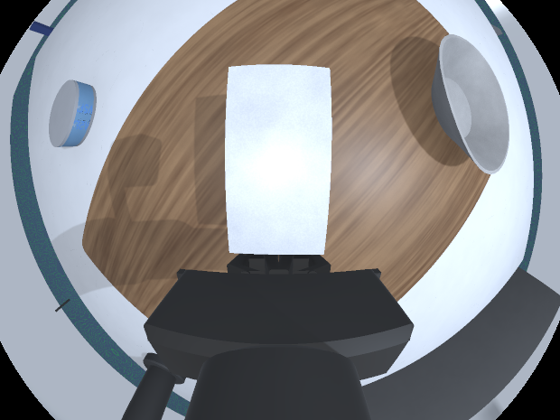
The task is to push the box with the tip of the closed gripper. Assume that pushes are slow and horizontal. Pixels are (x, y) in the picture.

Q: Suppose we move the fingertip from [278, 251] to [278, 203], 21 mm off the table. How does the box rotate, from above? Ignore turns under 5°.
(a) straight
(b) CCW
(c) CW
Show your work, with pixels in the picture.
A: In the picture, it goes mostly up.
The center of mass is at [278, 159].
The push's line passes through the center of mass.
Pushing up, through the center of mass, slides it with almost no turn.
Answer: a
